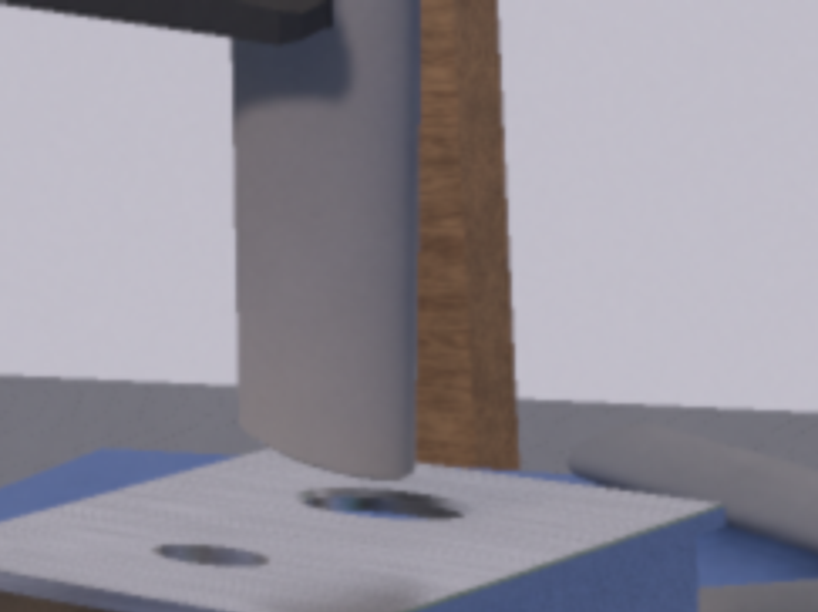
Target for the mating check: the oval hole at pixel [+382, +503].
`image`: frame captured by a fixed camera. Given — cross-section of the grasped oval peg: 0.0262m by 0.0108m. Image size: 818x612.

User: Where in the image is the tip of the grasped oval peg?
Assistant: (326, 451)

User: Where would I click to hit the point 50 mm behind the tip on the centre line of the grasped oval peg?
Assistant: (324, 72)

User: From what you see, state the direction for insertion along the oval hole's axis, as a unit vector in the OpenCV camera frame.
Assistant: [0.05, 0.95, 0.31]

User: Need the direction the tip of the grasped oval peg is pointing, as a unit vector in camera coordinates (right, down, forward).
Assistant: [-0.02, 0.83, 0.56]

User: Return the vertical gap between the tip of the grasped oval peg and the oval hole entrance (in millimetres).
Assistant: 9.7 mm

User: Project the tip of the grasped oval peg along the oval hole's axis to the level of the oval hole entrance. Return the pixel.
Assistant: (331, 526)

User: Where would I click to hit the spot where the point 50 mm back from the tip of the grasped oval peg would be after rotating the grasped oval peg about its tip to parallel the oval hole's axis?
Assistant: (299, 44)

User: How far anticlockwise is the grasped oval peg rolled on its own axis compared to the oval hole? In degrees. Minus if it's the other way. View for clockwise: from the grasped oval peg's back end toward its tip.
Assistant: 6

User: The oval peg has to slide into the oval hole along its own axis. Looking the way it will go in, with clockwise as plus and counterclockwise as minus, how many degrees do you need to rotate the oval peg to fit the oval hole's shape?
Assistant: +6°

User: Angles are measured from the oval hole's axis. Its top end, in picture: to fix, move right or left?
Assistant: left

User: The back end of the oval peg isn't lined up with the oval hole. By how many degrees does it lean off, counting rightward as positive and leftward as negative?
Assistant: +3°

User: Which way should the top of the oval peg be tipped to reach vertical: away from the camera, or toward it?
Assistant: away

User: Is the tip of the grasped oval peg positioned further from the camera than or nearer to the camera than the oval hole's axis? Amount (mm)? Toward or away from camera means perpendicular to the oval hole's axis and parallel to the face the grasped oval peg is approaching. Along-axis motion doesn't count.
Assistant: nearer, 11.5 mm

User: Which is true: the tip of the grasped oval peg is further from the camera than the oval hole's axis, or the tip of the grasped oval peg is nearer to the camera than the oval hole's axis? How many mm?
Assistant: nearer, 11.5 mm

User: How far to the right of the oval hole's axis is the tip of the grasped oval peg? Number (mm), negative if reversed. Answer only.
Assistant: -6.7
